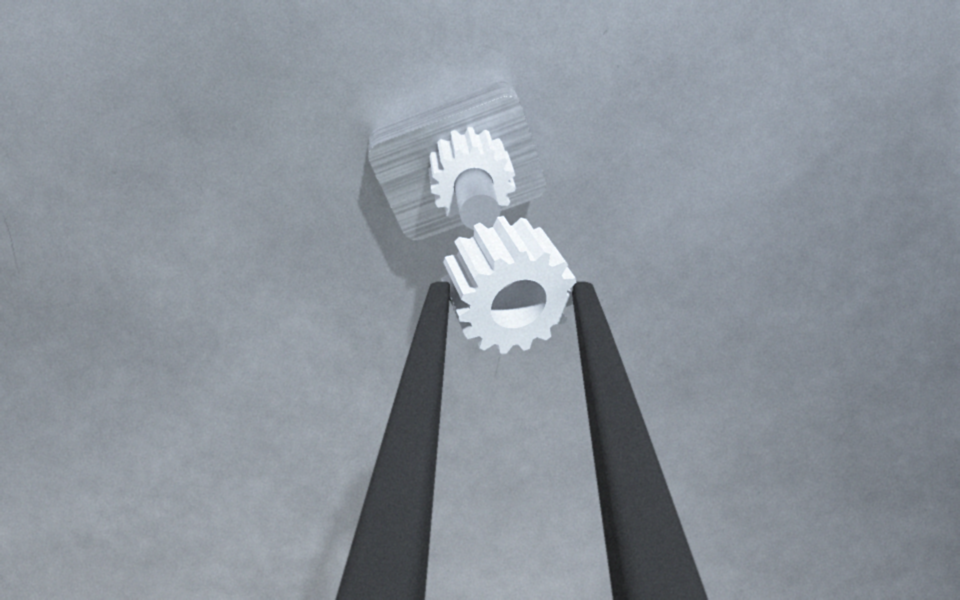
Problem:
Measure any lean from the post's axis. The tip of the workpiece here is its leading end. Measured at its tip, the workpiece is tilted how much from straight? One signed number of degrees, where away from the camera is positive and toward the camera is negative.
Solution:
-2.3°
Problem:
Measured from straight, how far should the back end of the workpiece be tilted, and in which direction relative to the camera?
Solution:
2.3°, toward the camera
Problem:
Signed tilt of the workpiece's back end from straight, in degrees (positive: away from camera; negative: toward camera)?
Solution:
+2.3°
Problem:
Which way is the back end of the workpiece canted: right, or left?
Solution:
It's canted right.
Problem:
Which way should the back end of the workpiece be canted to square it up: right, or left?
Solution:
It should be canted left.
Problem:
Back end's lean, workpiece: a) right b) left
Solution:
a
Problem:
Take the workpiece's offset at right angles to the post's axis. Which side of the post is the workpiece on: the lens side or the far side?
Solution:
the lens side
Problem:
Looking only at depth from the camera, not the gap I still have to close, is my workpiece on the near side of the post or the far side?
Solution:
It's on the near side.
